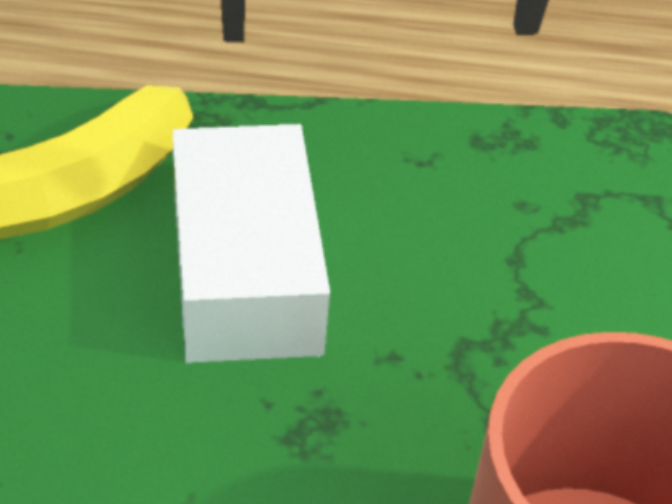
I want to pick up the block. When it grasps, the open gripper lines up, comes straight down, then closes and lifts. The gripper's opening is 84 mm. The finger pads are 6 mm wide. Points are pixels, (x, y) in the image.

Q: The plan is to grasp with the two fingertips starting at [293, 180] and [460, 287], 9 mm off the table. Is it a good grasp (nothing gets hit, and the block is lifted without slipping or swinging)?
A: No.
